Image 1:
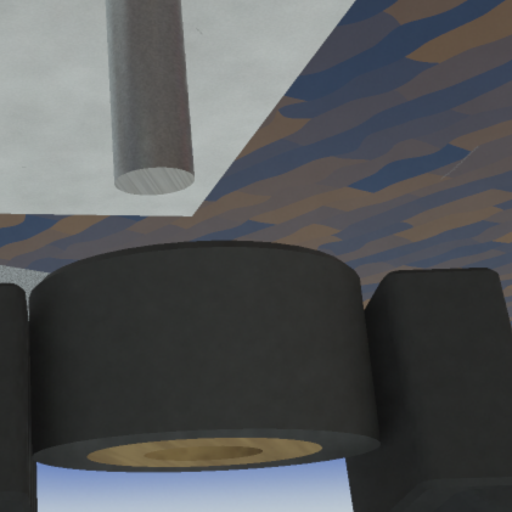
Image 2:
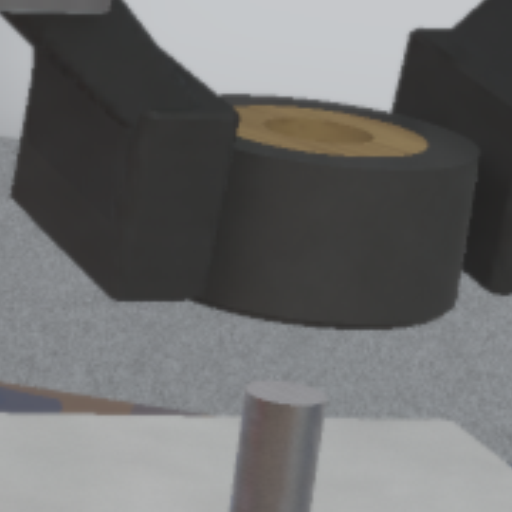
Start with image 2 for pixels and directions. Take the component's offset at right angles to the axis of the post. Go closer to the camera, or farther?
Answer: Farther.
